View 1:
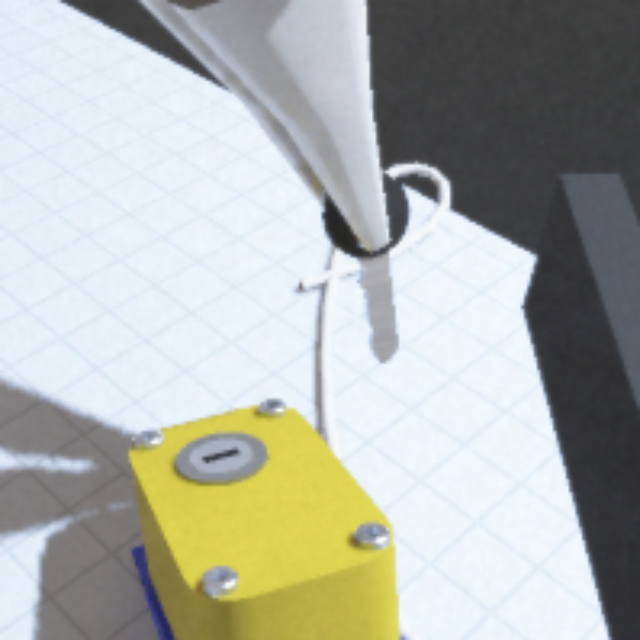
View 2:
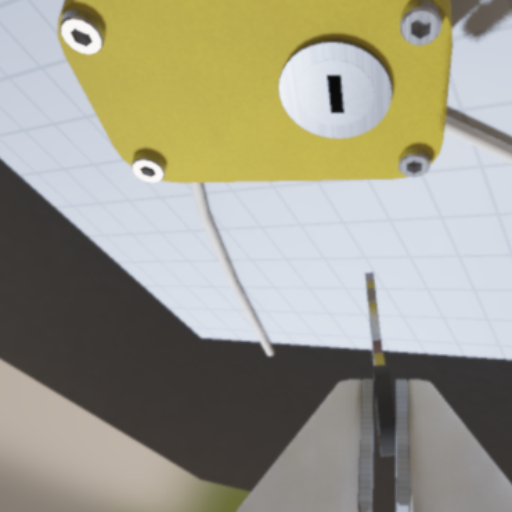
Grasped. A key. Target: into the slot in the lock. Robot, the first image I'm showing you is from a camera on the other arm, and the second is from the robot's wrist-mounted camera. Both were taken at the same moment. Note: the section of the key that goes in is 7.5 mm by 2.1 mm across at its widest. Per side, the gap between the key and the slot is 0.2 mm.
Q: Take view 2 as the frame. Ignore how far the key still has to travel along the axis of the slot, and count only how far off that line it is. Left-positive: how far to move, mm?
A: 7.6 mm
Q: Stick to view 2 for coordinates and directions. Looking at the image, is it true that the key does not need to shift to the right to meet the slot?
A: Yes
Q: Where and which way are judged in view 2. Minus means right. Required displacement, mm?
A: 7.6 mm
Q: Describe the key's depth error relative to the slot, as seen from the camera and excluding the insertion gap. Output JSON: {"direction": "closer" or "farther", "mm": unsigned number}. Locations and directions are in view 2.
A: {"direction": "farther", "mm": 40.0}
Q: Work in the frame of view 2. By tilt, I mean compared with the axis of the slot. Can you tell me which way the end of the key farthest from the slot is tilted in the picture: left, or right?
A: Right
